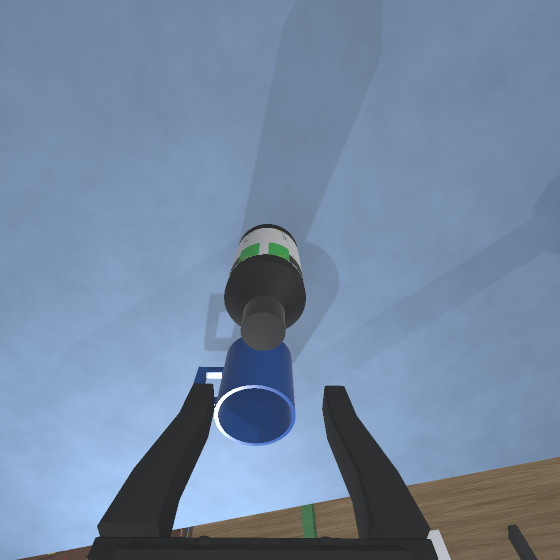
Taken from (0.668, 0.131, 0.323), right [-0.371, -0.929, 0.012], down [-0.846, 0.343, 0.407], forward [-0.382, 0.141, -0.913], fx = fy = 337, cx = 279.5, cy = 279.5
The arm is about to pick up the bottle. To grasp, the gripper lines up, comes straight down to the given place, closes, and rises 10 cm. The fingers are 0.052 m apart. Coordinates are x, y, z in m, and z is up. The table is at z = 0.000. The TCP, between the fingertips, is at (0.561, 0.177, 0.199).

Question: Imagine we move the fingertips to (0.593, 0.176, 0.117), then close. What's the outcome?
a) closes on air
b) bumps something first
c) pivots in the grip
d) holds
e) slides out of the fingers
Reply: a

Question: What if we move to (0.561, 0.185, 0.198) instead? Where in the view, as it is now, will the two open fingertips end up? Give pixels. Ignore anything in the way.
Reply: (201, 398) and (309, 399)

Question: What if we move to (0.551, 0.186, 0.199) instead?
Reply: (207, 417) and (313, 418)
